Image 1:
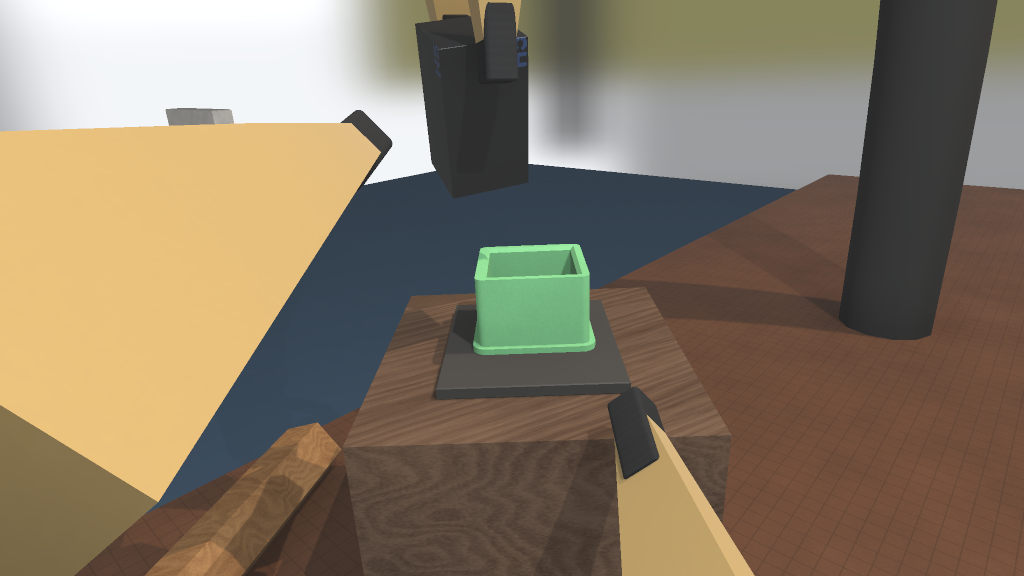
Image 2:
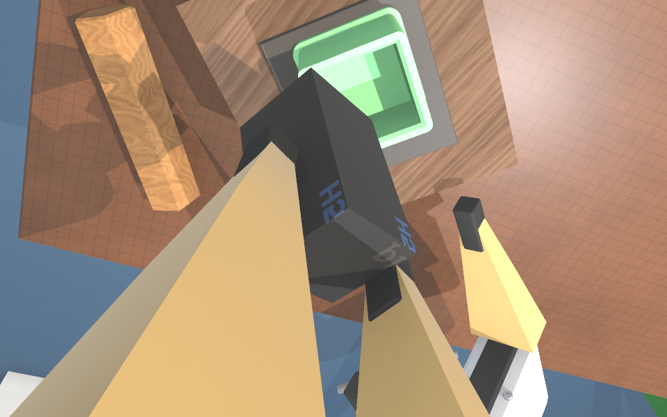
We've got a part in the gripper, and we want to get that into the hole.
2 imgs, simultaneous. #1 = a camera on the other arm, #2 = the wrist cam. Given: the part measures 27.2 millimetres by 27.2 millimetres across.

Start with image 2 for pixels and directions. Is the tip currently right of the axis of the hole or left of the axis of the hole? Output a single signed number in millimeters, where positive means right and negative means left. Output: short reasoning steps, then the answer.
Tip at (307,123), hole at (367,101)
Gap along the axis ≈ 29.4 mm
Pushed straight in, it lands at (306,87)
Its miss has a component of 58.2 px left
Scale that way ≈ 2.95 px/mm
Offset = 58.2 / 2.95 = 19.7 mm
Answer: -19.7

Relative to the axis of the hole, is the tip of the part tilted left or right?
left

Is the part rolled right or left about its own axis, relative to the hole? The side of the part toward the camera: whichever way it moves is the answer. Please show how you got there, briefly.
Across its tip, its midline runs from (273,149) to (343,94)
Matched to the hole, that would run from (264,139) to (351,105)
So it's rolled about 21° left
Answer: left

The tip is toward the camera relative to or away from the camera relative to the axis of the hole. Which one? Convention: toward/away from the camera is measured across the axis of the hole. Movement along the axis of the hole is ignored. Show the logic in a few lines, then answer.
Image 2: tip at (307,123), hole at (367,101)
Image 1: tip at (478,172), hole at (530,260)
Let g be the gap along the axis, d the offset away from image 2's camera, and s the offset to the right in image 2
s ≈ -19.7 mm
In image 2 it looks 1.0 mm out along the axis: 0.38 g + 0.91 d + 0.13 s = 1.0
In image 1 it looks 31.8 mm out along the axis: 0.95 g - 0.3 d - 0.06 s = 31.8
Solving: g = 29.6 mm, d = -8.4 mm
Answer: toward

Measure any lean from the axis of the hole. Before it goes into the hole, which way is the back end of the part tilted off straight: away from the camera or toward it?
The back end is tilted 18° away from the camera.

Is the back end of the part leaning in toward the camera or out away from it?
away
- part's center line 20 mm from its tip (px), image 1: (475,119)
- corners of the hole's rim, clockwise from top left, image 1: (489,249), (570,246), (577,272), (485,276)
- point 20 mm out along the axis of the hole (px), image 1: (528,204)
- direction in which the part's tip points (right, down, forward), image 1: [0.02, 0.77, 0.64]
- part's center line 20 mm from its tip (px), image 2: (318,172)
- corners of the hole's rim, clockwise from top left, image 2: (309,78), (396,44), (421,124), (341,153)
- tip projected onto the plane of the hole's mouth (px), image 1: (483,251)

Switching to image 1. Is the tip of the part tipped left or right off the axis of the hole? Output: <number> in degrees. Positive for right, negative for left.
-1

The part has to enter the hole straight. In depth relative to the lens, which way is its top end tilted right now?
Toward the lens

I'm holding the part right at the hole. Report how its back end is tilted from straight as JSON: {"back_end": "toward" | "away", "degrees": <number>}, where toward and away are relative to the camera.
{"back_end": "toward", "degrees": 19}
